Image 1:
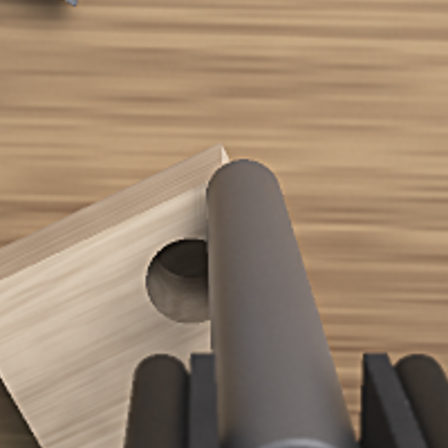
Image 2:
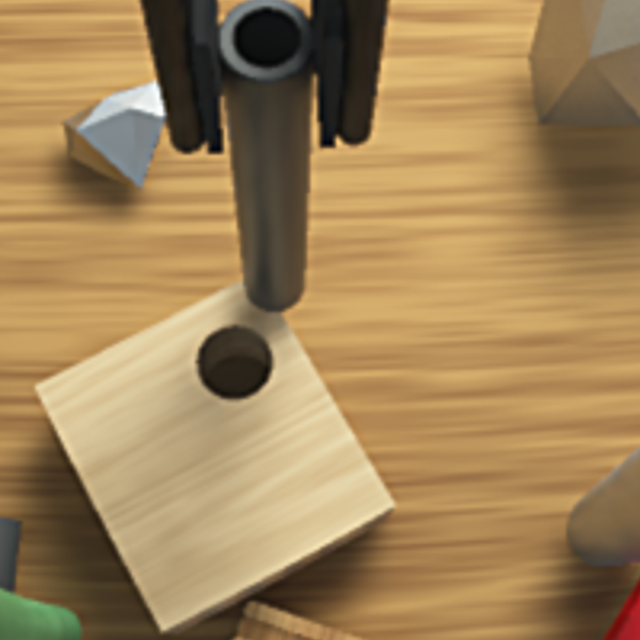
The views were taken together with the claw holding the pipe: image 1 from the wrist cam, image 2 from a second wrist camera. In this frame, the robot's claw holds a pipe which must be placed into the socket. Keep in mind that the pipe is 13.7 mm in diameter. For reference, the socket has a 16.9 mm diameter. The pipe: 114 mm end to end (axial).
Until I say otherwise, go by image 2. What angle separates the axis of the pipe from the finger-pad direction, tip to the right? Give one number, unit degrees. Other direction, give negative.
0
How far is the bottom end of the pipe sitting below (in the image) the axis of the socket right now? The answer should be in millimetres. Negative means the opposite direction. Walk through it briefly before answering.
Tip at (274, 282), socket at (234, 362)
Gap along the axis ≈ 2.3 mm
Pushed straight in, it lands at (274, 285)
Its miss has a component of 77.0 px toward the top of the picture
Scale that way ≈ 4.39 px/mm
Offset = 77.0 / 4.39 = 17.5 mm
Answer: -17.5
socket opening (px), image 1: (190, 281)
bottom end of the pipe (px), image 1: (243, 196)
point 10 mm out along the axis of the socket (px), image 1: (190, 299)
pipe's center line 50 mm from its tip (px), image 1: (257, 281)
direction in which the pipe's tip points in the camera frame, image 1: [0.00, -0.27, 0.96]
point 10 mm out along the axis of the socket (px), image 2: (232, 351)
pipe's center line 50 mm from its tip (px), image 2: (271, 202)
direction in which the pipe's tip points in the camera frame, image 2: [-0.01, 0.49, 0.87]
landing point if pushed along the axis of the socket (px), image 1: (243, 193)
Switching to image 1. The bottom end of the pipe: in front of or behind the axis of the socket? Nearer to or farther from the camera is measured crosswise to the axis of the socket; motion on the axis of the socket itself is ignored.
in front
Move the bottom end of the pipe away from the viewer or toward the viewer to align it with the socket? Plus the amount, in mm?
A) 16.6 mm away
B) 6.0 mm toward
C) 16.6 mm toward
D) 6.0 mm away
A
